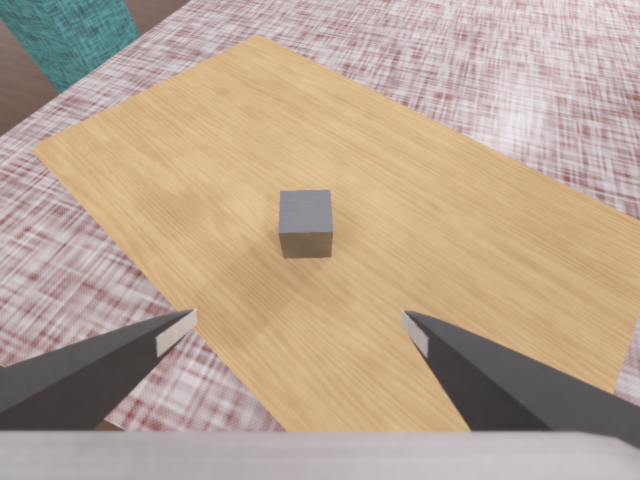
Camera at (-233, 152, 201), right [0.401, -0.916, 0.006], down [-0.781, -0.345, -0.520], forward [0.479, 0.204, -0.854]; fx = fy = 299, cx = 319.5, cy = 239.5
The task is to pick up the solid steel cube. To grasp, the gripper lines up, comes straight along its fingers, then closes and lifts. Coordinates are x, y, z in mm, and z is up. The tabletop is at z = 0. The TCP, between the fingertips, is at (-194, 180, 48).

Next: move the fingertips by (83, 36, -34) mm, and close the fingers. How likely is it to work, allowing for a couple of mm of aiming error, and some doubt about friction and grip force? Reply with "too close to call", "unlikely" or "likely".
likely

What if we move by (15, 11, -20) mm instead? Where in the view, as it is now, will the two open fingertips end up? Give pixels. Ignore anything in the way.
(208, 297) and (381, 297)

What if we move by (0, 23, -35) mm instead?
(185, 319) and (351, 319)

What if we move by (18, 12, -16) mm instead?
(206, 289) and (382, 289)

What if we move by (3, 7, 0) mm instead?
(189, 307) and (389, 307)

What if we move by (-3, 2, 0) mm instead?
(189, 320) and (395, 321)

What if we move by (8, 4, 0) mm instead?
(199, 300) and (396, 300)

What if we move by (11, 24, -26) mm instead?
(190, 297) and (358, 298)

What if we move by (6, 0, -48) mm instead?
(227, 330) and (385, 331)
